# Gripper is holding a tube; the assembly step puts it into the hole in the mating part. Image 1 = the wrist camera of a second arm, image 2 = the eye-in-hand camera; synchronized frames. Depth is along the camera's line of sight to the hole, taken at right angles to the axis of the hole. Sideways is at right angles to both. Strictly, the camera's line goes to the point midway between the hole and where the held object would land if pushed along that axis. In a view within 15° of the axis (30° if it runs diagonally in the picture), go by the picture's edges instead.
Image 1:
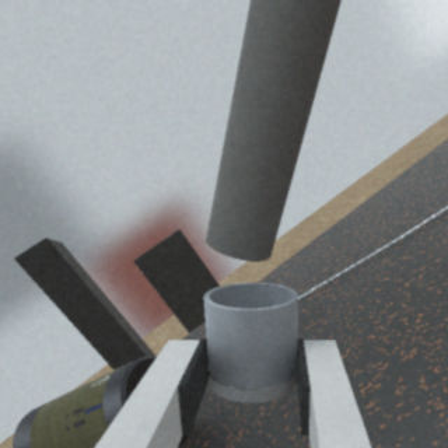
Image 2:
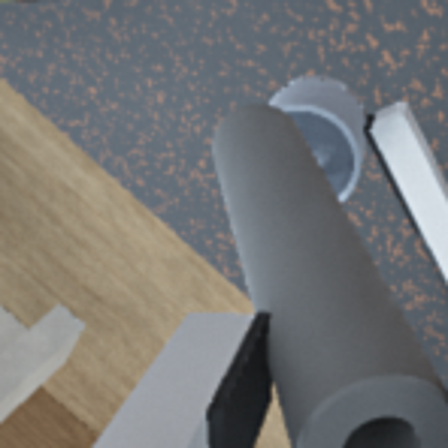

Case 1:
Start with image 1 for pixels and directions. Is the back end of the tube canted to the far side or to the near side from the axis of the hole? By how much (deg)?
10 degrees to the near side
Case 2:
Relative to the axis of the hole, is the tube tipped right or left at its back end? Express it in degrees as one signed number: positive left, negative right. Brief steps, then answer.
Tip at (239, 246)
50 mm back along its center line: (277, 81)
If it were straight, that would be at (232, 76)
The difference has a component of 43.4 px right
At about 3.47 px/mm, that's 43.4 / 3.47 = 12.5 mm
Its back end leans asin(12.5 / 50) = 14° that way, so its tip points left
Answer: -14
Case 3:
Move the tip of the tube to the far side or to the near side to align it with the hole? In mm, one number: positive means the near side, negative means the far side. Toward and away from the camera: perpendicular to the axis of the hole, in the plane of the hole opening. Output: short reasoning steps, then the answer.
Image 1: tip at (239, 246), hole at (251, 295)
Image 2: tip at (258, 147), hole at (303, 160)
Let g be the gap along the axis, d the offset away from image 1's camera, and s the offset to the right in image 1
s ≈ -3.6 mm
In image 1 it looks 16.4 mm out along the axis: 0.96 g + 0.29 d = 16.4
In image 2 it looks -11.5 mm across the axis (right is positive): -0.82 d + 0.57 s = -11.5
Solving: g = 13.6 mm, d = 11.5 mm
Answer: 11.5
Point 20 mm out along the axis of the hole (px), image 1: (249, 233)
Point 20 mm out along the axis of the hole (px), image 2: (292, 186)
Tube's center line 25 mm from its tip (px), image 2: (272, 182)
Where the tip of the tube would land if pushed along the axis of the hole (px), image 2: (267, 131)
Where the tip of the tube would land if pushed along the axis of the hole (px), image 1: (240, 285)
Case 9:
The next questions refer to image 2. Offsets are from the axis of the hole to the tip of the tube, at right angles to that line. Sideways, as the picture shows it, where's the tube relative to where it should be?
Too far left
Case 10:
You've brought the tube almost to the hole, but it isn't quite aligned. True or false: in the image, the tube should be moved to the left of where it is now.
False
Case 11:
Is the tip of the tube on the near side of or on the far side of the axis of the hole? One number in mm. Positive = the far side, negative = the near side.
-2.8
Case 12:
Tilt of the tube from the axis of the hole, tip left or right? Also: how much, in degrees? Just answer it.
16 degrees left
